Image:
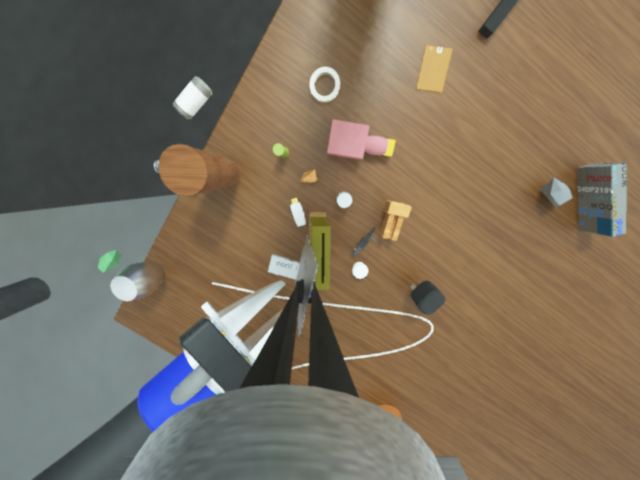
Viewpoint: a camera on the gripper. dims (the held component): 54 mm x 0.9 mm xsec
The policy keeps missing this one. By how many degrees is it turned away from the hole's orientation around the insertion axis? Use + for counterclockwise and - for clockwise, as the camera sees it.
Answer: -14°

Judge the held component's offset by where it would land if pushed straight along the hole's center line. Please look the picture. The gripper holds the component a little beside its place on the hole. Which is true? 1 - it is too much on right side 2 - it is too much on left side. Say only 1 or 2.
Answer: 2

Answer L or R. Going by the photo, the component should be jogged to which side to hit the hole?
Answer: R

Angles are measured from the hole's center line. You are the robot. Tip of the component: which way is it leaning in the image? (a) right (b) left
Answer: b

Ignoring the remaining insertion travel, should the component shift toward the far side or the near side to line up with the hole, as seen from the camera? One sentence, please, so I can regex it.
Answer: It should shift toward the far side.

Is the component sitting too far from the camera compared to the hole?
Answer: No

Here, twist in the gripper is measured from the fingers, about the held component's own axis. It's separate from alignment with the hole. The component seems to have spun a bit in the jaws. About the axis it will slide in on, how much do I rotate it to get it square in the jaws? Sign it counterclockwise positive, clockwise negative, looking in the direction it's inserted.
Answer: 14°

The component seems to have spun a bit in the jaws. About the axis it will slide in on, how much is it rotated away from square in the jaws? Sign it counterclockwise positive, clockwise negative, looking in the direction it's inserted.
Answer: -14°

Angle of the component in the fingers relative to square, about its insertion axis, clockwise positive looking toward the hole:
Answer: +14°
